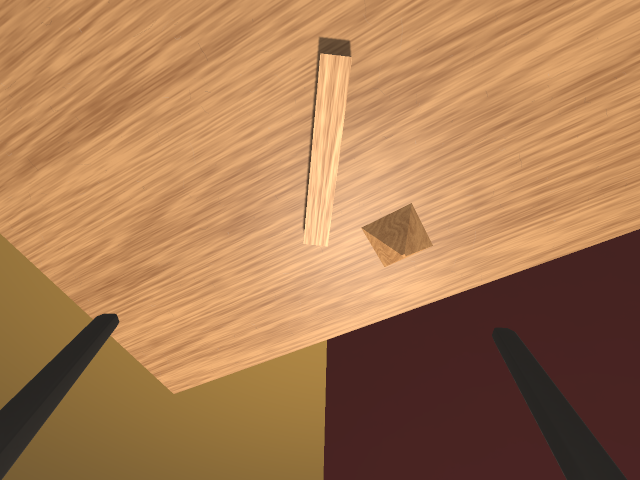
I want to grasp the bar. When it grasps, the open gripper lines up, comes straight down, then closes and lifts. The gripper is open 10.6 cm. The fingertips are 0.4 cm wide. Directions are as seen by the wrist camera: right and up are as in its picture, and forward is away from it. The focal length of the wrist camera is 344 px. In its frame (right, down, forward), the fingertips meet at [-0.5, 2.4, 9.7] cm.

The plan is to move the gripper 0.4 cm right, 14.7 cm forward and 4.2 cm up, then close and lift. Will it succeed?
Yes.

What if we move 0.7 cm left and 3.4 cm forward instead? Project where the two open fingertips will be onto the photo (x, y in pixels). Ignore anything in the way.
[153, 298] and [429, 307]

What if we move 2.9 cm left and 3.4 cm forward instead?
[94, 298] and [370, 308]
